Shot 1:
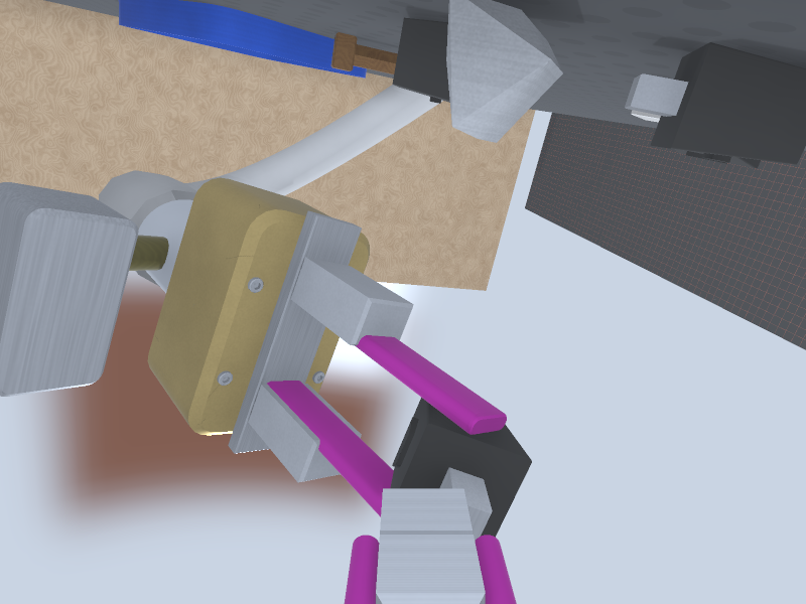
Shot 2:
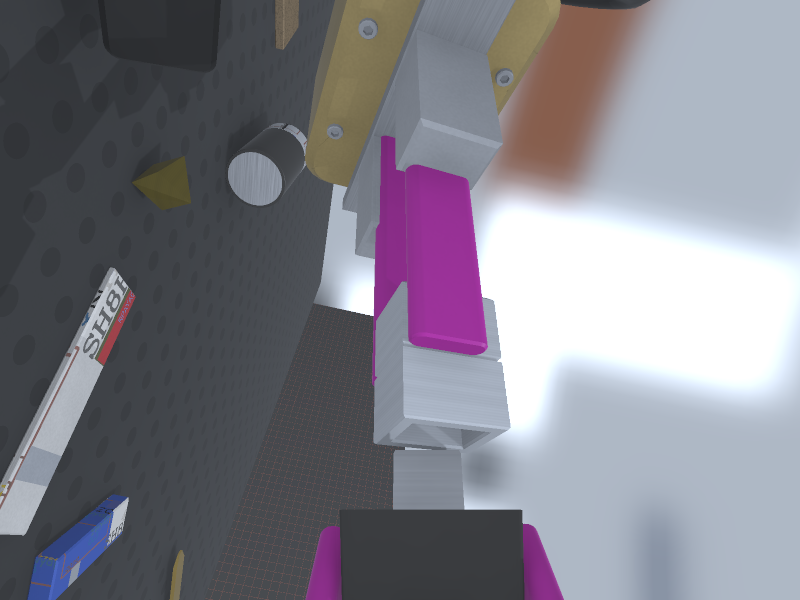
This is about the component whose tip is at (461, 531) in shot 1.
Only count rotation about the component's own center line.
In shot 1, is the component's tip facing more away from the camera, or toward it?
toward
